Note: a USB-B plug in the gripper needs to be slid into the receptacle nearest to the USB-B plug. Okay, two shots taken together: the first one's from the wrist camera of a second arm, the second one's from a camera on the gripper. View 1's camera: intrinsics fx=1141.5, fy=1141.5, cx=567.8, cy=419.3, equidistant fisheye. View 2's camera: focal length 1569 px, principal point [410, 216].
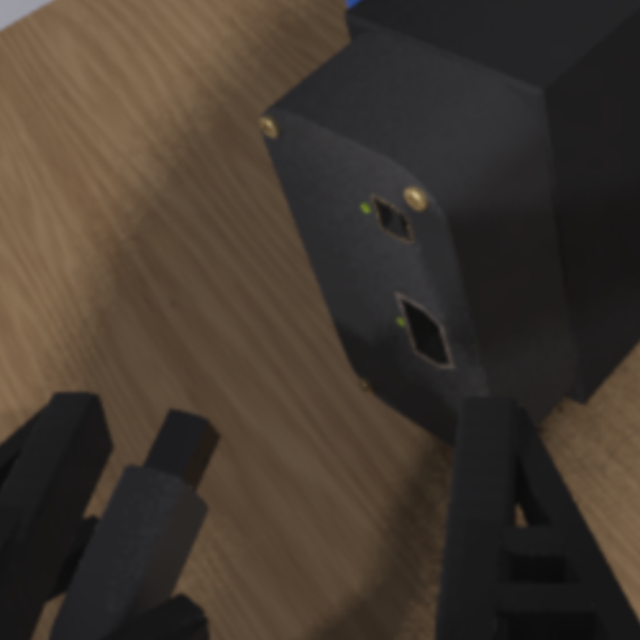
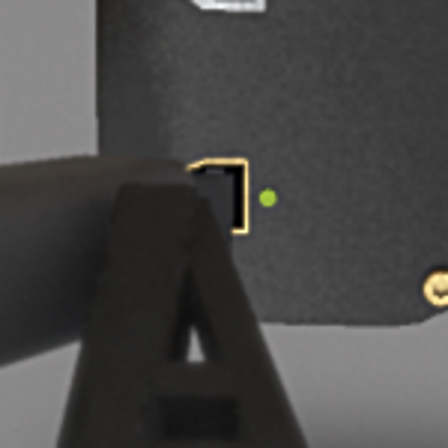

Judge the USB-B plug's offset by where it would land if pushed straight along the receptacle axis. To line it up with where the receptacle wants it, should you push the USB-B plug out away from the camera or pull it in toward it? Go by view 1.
Pull in

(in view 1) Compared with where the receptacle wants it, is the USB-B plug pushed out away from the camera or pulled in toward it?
Pushed out

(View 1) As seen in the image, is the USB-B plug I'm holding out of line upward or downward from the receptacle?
downward

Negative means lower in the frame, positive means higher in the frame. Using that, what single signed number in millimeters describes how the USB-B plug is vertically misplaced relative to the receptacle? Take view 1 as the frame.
-1.7 mm

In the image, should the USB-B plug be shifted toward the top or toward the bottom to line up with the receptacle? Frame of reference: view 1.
Toward the top

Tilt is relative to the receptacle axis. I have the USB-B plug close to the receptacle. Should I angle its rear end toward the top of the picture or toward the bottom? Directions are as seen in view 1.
Top

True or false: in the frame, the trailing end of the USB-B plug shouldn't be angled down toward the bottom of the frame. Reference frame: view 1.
True

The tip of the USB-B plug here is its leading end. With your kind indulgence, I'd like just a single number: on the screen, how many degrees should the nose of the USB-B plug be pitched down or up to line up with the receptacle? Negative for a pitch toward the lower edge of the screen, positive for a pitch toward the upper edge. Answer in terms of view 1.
-18°

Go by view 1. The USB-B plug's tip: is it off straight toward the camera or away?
Away, by 10°.

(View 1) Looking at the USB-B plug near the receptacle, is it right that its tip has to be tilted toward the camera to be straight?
Yes
